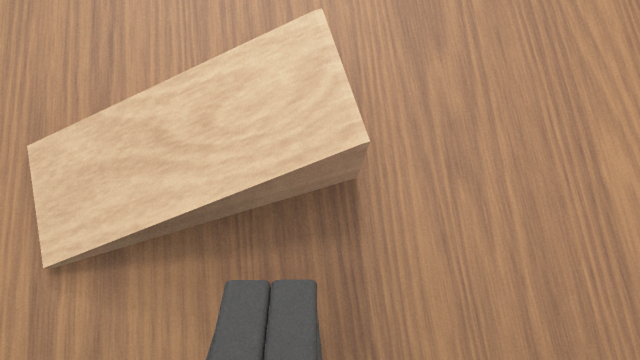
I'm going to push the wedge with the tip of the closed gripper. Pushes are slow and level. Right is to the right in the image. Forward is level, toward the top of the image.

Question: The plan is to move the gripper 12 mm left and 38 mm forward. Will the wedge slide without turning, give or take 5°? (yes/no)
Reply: yes

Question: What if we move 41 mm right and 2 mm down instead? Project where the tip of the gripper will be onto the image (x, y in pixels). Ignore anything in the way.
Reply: (448, 307)
